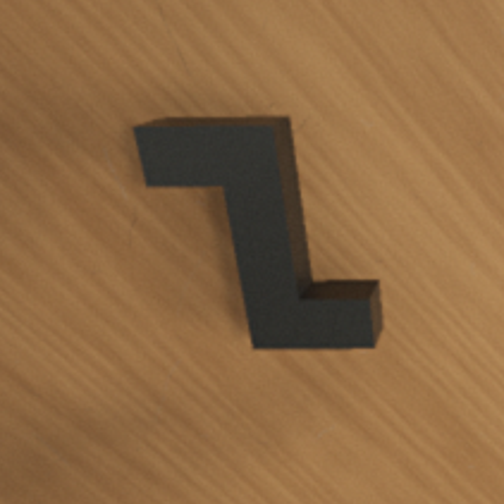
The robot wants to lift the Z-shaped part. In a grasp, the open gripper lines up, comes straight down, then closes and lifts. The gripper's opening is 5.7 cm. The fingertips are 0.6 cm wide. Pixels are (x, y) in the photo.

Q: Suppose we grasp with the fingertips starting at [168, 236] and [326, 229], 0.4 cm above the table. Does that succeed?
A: Yes.
